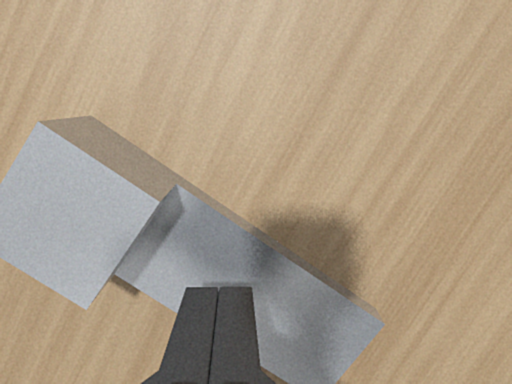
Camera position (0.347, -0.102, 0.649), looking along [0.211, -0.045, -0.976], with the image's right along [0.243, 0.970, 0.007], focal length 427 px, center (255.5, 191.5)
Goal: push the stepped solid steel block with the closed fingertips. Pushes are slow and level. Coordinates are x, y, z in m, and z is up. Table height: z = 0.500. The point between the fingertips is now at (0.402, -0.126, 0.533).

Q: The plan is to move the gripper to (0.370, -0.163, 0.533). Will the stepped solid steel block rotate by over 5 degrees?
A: No
